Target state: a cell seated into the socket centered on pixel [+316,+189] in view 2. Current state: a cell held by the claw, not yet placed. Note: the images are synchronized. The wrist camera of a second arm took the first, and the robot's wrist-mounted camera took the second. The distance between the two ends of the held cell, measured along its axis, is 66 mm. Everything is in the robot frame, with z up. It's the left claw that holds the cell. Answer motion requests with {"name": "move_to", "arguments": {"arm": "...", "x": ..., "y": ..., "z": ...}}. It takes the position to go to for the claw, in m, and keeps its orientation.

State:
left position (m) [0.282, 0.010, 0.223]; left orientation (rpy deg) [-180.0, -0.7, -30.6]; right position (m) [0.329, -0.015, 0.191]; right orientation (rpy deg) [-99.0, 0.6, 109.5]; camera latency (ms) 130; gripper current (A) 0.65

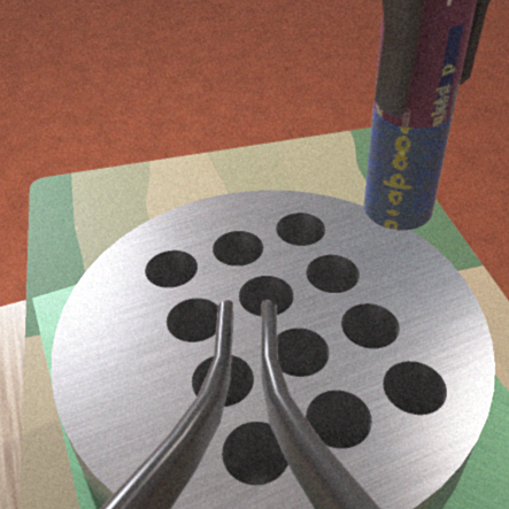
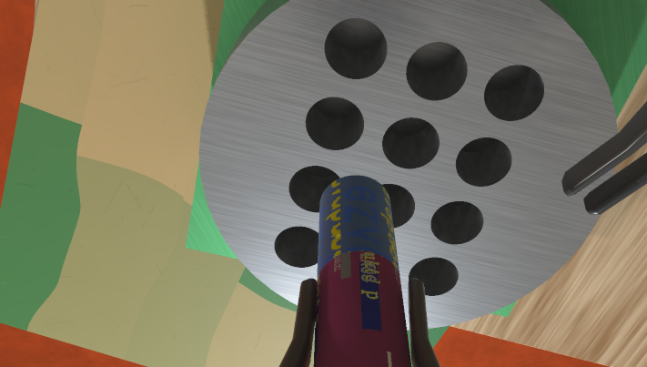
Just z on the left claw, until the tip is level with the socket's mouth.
{"name": "move_to", "arguments": {"arm": "left", "x": 0.282, "y": 0.010, "z": 0.159}}
